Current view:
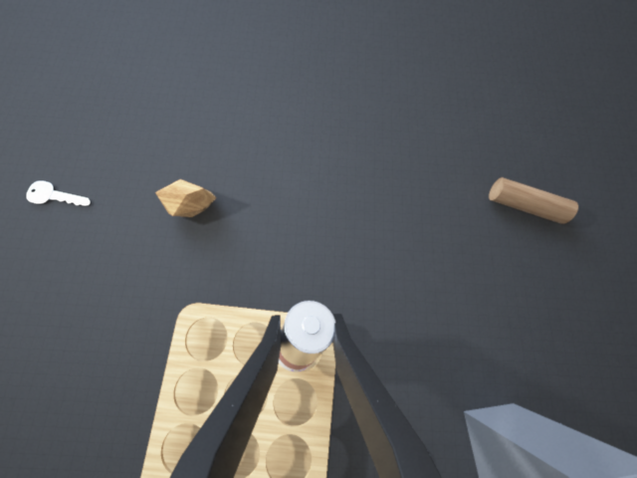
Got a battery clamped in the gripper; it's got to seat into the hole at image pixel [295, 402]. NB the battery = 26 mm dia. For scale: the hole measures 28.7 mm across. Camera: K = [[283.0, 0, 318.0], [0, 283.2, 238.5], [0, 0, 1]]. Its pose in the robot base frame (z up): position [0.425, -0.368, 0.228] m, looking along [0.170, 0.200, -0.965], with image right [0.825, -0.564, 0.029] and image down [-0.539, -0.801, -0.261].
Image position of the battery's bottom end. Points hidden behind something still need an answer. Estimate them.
(295, 349)

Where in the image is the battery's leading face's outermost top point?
(295, 329)

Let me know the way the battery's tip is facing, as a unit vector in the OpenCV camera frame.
[-0.22, 0.55, 0.81]

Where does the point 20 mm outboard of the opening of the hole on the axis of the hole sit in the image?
(293, 412)

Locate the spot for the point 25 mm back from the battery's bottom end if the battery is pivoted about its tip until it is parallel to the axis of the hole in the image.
(293, 354)

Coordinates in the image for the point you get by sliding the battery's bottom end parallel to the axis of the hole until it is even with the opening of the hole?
(296, 347)

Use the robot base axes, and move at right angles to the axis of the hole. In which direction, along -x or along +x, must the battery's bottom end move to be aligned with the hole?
-x

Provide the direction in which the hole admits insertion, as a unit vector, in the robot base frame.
[0.00, 0.00, -1.00]

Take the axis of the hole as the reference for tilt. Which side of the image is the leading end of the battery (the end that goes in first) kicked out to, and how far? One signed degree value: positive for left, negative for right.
11°

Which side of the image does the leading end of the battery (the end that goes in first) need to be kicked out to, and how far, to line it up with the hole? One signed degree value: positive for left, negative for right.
-11°

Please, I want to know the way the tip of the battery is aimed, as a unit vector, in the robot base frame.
[-0.34, -0.16, -0.93]

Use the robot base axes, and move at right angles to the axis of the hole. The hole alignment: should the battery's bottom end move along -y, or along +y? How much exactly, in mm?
-y, 27.6 mm

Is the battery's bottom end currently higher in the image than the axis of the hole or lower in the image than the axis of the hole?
Higher

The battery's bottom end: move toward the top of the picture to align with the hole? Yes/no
No

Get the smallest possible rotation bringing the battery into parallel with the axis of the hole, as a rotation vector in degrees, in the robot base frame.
[9, -20, 0]

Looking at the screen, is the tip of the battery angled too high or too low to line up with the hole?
Too low

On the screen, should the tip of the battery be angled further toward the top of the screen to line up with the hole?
Yes
